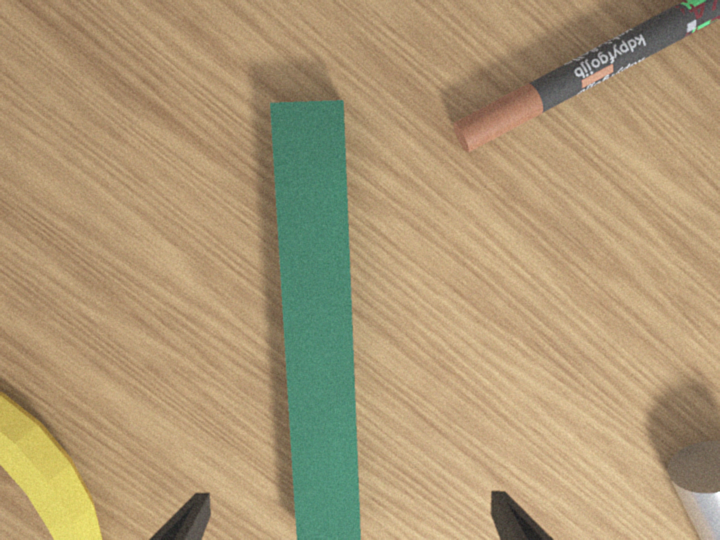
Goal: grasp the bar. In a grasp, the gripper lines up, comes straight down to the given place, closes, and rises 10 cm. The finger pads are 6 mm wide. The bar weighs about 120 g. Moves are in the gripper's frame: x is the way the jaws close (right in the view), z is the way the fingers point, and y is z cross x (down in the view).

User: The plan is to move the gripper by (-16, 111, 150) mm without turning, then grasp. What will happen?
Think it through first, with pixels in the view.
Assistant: Open fingertips: (262, 526) and (384, 525)
Their height above the table: 6 mm
Way in: clear.
The fingers overlap it by 10 mm from their tips.
Width at the pads: 34 mm
Once gripped, the pads press on it head-on.
Weight: about 120 g
Center of mass: (319, 332), 114 mm horizontally from the middle of where it's gripped
The pads can hold that.
Answer: It's held firmly, and lifts cleanly.

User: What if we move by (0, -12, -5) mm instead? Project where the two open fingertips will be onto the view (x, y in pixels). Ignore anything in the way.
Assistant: (202, 469) and (498, 467)

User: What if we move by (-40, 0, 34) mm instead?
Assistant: (110, 438) and (334, 438)

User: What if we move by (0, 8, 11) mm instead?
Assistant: (222, 506) and (478, 505)

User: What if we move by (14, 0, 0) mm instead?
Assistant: (266, 503) and (546, 501)

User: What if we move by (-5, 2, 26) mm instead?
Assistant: (217, 456) and (450, 455)
